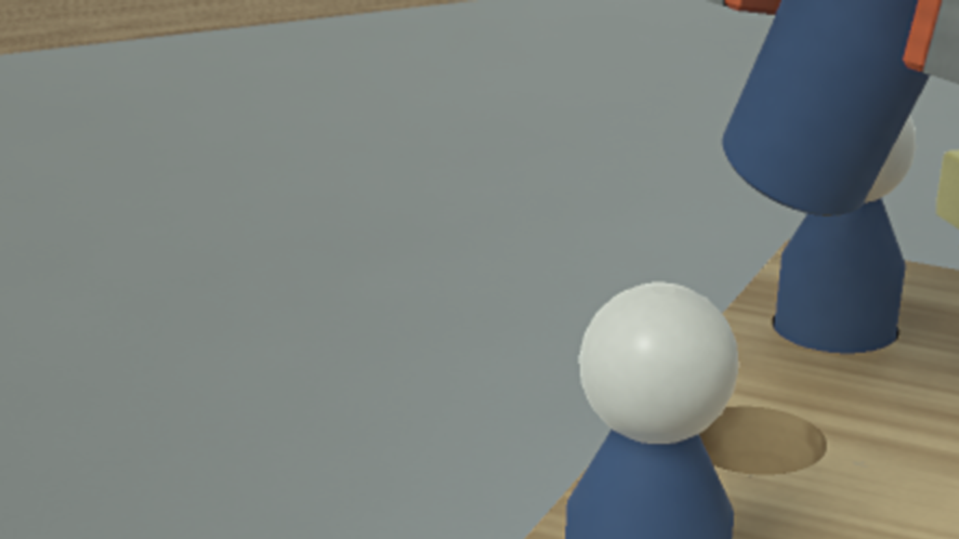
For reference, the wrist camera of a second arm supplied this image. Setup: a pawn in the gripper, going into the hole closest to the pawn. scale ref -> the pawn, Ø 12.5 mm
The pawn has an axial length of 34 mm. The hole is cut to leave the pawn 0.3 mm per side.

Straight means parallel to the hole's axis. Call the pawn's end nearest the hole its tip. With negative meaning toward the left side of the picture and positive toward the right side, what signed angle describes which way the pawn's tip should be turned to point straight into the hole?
+18°
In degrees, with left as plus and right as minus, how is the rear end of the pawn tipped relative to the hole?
-18°
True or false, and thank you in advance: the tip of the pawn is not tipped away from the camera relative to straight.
False
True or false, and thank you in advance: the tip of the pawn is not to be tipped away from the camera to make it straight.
True
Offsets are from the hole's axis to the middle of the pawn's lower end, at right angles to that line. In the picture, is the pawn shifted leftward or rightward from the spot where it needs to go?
It's shifted rightward.
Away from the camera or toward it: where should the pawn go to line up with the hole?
Away from it
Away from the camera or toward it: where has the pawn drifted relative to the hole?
Toward it
